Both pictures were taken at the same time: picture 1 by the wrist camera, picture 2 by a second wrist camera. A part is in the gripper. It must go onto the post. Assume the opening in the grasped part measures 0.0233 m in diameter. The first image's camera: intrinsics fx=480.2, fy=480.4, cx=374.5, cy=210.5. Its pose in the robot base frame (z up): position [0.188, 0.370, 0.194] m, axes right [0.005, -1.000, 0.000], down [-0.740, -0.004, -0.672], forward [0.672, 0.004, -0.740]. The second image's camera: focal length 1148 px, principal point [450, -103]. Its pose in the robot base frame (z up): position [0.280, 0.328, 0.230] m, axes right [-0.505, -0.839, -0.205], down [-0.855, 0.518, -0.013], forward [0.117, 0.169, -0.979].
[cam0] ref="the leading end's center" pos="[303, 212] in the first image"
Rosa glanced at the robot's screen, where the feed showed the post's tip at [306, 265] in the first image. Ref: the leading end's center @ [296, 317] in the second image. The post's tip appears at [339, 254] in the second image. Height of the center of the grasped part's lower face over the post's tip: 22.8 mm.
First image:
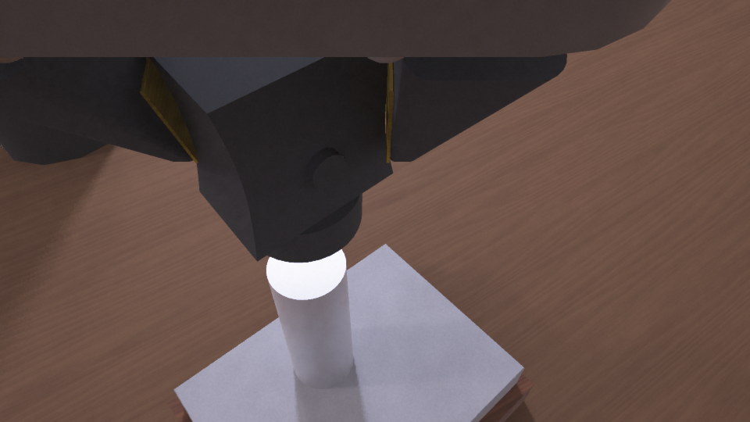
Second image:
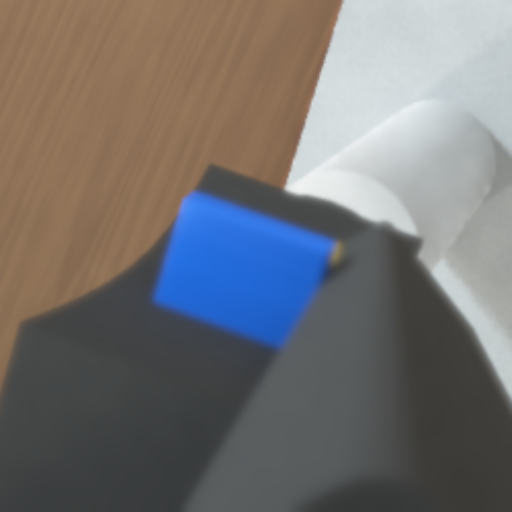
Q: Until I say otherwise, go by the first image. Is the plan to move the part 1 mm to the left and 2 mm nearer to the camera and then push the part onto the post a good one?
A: No. That move goes the wrong way. Swing the part's tail end 6° further from the camera, pivoting on its leading end. Move the part 1 mm to the left and 2 mm further from the camera. Then push it straight on.
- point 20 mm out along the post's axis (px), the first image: [297, 216]
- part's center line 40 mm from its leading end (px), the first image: [280, 71]
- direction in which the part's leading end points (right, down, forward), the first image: [-0.02, 0.60, 0.80]
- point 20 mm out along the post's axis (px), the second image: [286, 306]
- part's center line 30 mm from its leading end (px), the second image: [199, 467]
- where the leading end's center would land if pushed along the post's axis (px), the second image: [355, 256]
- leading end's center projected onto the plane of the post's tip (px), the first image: [312, 269]
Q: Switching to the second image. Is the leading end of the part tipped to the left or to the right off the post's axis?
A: left
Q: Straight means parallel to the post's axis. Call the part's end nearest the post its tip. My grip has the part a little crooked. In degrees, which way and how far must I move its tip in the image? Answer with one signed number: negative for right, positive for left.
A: -4°
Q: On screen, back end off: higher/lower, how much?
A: Lower, 4°
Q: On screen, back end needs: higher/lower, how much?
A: Higher, 4°
